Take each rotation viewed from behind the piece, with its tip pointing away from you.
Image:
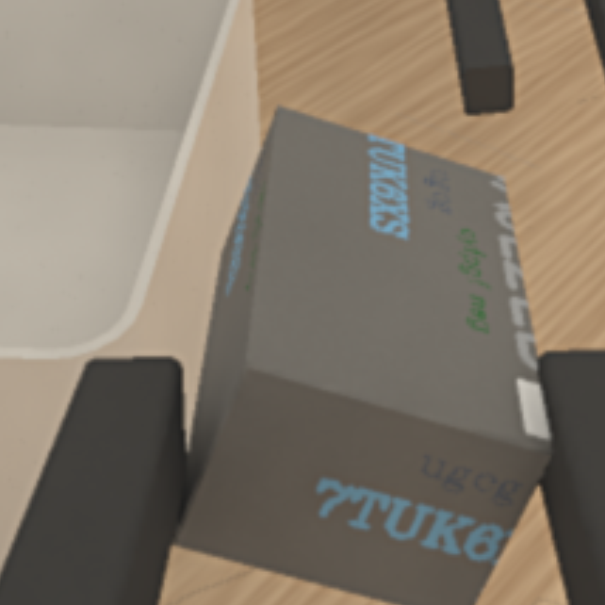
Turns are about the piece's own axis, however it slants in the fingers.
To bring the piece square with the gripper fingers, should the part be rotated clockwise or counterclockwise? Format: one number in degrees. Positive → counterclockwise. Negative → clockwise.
20
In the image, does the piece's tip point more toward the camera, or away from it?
away
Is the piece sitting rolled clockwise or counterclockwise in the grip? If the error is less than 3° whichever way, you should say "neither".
clockwise
